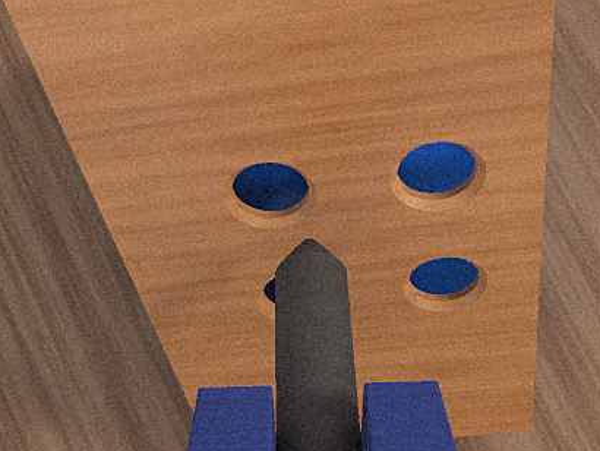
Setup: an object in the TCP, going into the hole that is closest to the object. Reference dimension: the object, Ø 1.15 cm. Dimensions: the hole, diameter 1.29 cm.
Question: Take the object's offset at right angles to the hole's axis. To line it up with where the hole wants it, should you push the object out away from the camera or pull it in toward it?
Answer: Pull in
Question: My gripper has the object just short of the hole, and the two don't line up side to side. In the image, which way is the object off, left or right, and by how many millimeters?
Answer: Right, 7 mm
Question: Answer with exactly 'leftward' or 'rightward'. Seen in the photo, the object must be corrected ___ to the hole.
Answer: leftward
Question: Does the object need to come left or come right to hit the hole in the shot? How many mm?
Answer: Left, 7 mm
